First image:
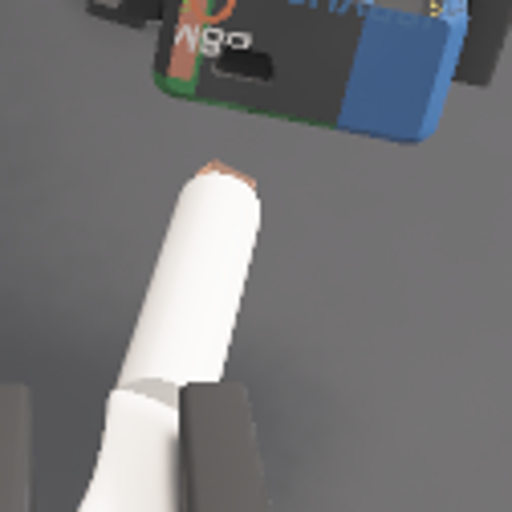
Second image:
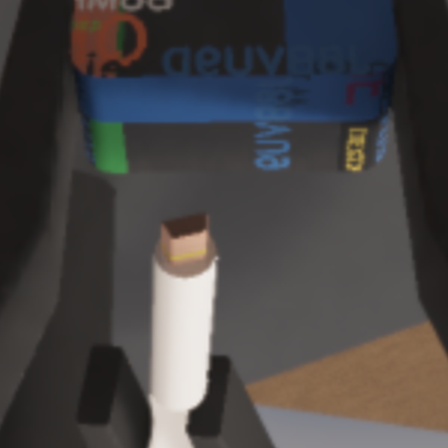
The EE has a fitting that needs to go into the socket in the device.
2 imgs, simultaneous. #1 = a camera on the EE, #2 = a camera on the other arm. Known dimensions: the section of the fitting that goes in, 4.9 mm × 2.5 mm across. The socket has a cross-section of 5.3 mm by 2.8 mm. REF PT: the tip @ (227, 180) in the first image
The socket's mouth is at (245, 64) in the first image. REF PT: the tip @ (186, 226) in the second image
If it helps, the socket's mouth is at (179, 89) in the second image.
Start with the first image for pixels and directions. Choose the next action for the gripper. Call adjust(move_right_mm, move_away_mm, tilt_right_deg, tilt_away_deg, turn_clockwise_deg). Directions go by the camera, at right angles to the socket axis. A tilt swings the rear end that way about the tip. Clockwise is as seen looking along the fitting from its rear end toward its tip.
adjust(-0.1, 1.6, 3, 4, -16)
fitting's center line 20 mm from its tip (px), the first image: (190, 308)
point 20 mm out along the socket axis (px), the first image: (226, 181)
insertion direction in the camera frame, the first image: [0.17, -0.57, 0.81]
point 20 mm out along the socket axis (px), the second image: (186, 200)
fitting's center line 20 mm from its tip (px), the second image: (181, 325)
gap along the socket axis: 22.4 mm
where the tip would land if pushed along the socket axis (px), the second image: (178, 103)
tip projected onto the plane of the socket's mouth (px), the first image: (248, 48)
